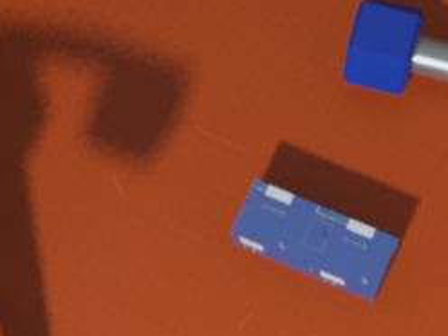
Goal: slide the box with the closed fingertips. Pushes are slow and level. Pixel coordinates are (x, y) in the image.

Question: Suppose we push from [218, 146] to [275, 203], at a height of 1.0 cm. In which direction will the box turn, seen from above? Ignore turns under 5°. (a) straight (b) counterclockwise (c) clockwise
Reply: a
